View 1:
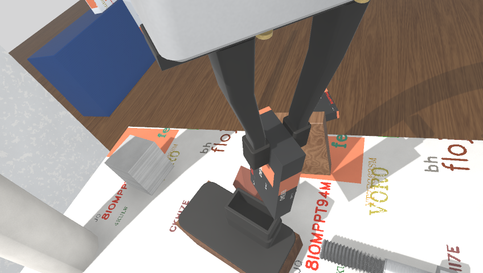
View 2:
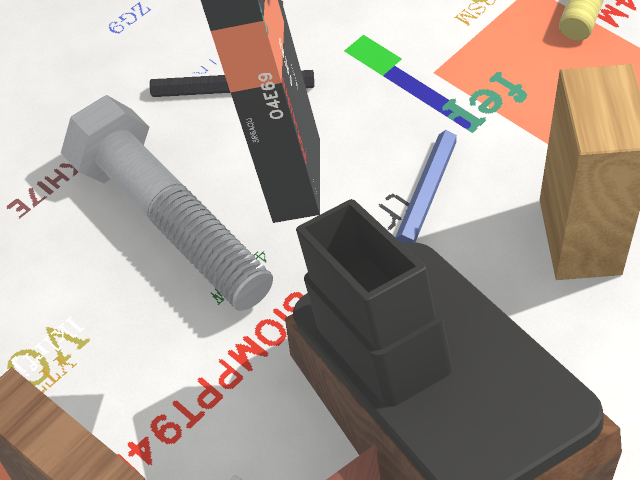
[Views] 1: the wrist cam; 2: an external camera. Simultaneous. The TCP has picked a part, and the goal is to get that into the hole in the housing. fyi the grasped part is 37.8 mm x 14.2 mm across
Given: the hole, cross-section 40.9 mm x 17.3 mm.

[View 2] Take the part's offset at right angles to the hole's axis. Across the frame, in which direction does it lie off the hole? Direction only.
left
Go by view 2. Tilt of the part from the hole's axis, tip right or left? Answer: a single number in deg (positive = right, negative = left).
1
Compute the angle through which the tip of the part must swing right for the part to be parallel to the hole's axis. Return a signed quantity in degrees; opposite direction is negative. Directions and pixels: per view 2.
-1
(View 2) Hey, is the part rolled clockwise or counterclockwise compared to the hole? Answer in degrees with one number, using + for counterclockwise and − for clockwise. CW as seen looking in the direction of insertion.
-29
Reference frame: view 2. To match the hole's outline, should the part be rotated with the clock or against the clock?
against
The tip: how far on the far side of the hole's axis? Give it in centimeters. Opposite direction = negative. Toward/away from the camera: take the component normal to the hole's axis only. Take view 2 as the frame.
0.67
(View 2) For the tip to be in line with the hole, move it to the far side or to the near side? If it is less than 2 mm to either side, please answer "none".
near side
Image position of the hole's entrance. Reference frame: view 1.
[252, 209]
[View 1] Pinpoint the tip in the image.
[269, 195]
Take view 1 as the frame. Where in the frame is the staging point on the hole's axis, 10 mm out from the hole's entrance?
[252, 205]
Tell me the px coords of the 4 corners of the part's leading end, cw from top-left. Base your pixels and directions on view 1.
[250, 180], [265, 173], [290, 211], [274, 220]
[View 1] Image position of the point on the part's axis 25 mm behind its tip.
[271, 181]
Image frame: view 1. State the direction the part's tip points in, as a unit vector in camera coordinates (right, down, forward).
[0.04, 0.56, 0.83]
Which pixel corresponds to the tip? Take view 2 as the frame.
[297, 179]
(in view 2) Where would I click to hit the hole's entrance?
[358, 246]
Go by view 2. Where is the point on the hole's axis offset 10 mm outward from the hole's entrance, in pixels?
[352, 222]
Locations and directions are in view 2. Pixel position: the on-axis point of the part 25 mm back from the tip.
[277, 113]
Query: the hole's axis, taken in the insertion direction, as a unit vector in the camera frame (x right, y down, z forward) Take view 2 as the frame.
[0.20, 0.75, 0.63]
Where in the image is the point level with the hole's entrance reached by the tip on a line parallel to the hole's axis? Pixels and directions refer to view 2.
[314, 243]
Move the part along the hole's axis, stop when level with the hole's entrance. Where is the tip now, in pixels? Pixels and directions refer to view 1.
[269, 206]
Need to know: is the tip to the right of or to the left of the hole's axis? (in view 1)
right
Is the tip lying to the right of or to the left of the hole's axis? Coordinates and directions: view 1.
right
